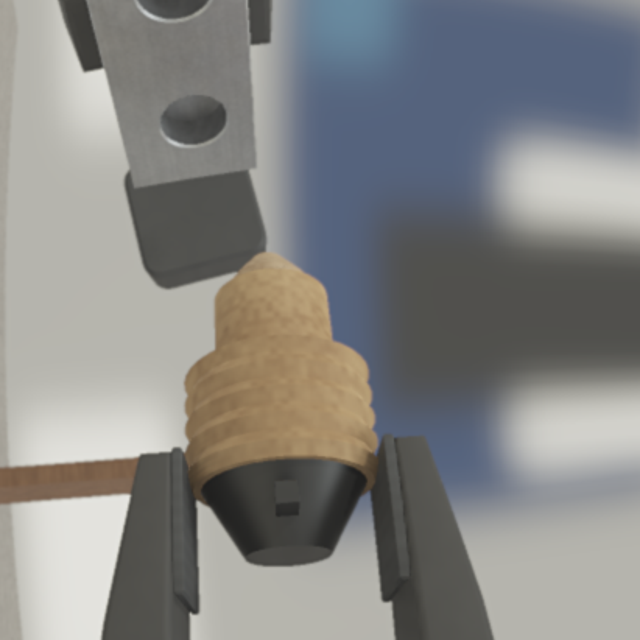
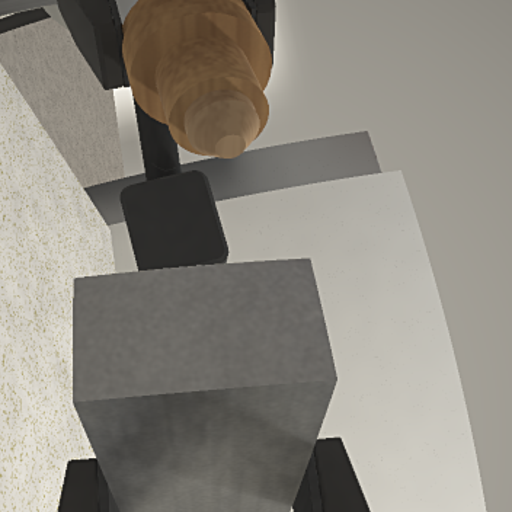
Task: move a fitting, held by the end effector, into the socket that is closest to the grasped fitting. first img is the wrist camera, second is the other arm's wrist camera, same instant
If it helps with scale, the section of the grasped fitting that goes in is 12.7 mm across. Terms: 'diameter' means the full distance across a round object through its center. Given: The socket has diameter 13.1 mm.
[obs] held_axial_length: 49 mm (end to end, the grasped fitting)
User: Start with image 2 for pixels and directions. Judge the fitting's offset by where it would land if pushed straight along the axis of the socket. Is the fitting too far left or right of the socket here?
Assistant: right

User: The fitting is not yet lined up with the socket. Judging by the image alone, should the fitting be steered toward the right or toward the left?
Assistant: Toward the left

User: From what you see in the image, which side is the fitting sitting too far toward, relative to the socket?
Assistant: The right

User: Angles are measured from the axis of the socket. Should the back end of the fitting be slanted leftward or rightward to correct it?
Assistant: It should be slanted rightward.

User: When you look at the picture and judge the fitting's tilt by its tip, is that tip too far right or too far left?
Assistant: The tip is too far right.

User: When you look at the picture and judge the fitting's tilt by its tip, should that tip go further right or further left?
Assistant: The tip should go further left.
